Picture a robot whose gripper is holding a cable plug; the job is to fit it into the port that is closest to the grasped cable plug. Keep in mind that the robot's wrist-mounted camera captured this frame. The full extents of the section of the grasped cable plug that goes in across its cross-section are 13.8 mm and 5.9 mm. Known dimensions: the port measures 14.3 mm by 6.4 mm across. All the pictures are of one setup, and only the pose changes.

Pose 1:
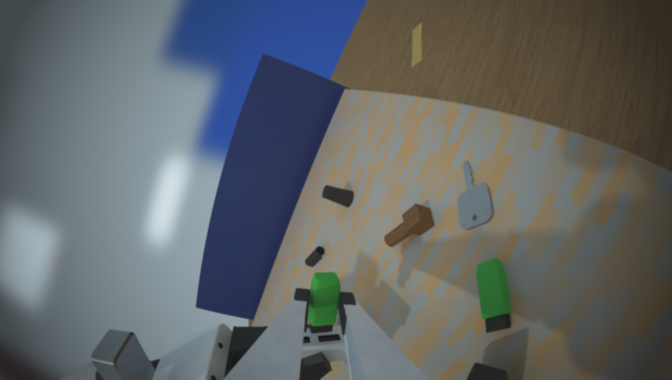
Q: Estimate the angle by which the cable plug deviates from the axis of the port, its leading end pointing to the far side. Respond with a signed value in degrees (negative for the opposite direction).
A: -1

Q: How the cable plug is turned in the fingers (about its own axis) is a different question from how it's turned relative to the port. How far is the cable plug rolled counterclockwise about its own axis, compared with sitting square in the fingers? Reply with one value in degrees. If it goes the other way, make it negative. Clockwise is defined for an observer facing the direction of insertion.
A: 15
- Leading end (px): (320, 330)
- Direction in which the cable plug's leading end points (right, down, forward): [-0.11, 0.98, 0.17]
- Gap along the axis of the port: 7 mm

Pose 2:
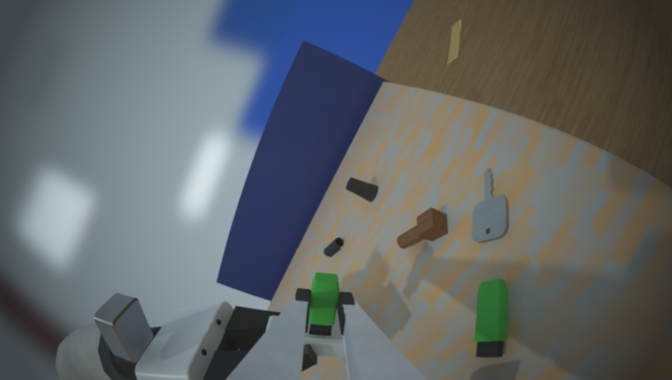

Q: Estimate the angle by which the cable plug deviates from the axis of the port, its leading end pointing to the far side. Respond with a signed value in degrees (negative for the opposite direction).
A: 0

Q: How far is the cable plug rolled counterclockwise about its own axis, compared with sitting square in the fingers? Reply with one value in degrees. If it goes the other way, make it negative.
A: 0
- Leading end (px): (320, 328)
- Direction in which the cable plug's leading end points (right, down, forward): [-0.11, 0.96, 0.24]
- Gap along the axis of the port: 3 mm

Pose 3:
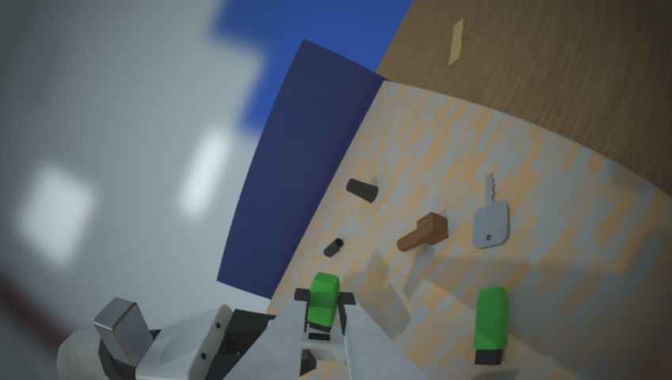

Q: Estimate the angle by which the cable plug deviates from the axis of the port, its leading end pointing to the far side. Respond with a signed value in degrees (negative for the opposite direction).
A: 1

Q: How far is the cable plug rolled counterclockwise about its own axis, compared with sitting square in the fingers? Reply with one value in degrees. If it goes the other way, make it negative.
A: -16
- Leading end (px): (320, 327)
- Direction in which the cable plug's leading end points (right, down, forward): [-0.12, 0.96, 0.27]
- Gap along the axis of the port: 6 mm

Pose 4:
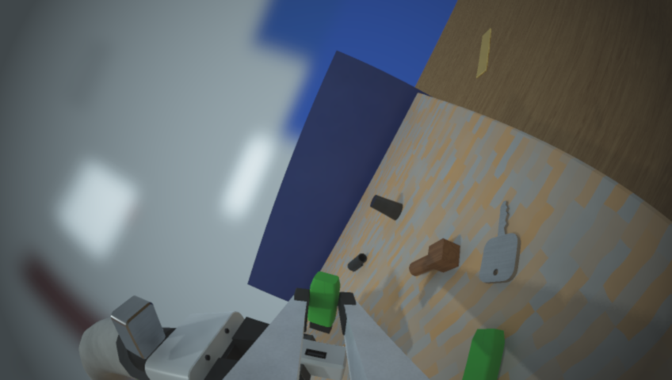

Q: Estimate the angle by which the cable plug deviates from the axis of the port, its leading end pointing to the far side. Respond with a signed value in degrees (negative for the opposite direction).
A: 0

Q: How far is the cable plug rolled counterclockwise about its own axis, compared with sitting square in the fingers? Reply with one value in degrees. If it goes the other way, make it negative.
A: -19
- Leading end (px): (320, 328)
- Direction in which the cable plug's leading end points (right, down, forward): [-0.11, 0.96, 0.24]
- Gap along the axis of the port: 19 mm

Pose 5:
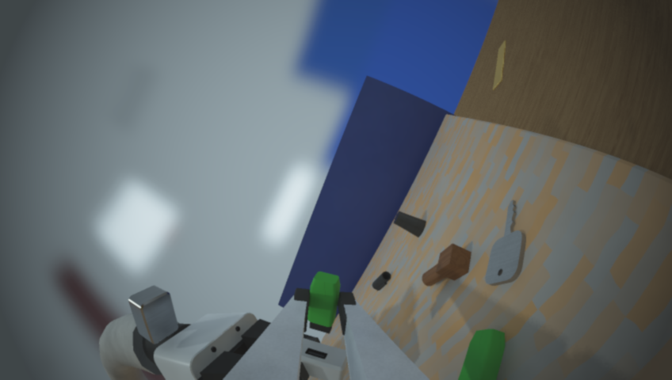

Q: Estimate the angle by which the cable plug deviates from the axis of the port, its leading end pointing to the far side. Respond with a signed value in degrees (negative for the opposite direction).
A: 6

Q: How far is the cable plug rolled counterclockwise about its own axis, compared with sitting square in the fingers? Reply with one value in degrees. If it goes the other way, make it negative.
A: -17
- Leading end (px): (320, 328)
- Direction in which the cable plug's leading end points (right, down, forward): [-0.11, 0.96, 0.24]
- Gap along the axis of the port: 19 mm

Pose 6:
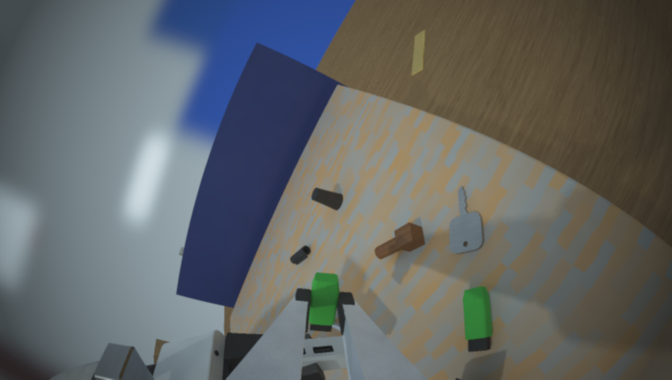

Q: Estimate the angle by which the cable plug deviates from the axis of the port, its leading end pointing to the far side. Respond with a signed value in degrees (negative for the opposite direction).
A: 0

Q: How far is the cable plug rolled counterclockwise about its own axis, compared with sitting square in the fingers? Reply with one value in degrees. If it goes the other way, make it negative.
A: 0
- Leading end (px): (320, 328)
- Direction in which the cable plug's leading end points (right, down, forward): [-0.11, 0.96, 0.24]
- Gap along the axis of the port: 22 mm

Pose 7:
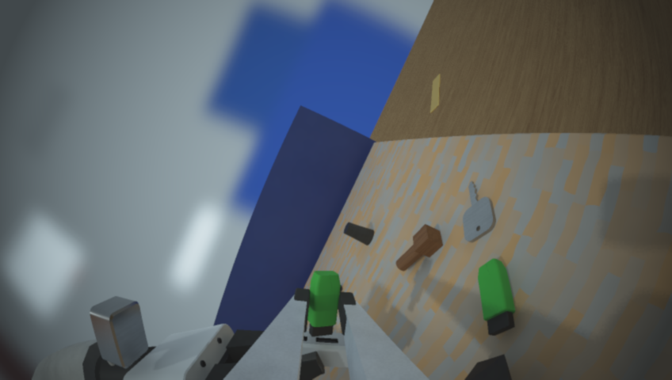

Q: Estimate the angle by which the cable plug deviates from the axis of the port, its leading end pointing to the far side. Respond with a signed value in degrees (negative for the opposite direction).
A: 0

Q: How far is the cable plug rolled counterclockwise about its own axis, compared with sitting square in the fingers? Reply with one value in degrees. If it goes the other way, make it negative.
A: 21
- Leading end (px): (320, 333)
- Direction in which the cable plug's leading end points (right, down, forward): [-0.10, 0.99, -0.04]
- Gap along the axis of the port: 6 mm

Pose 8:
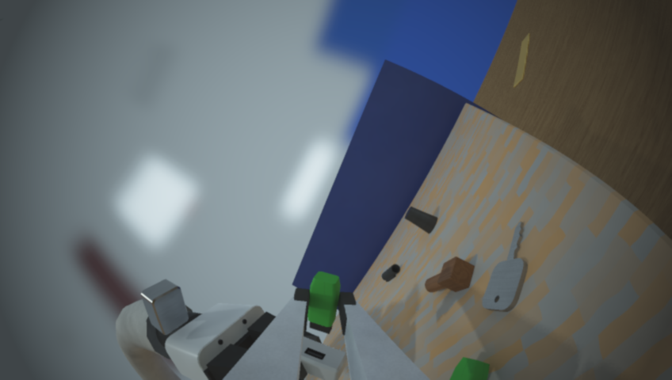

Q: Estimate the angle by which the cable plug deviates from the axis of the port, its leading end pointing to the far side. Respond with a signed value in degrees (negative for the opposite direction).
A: 0

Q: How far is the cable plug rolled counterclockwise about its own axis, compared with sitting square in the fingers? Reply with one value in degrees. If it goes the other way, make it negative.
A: -20
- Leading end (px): (320, 328)
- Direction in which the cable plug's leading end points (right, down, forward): [-0.11, 0.96, 0.24]
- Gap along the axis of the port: 26 mm
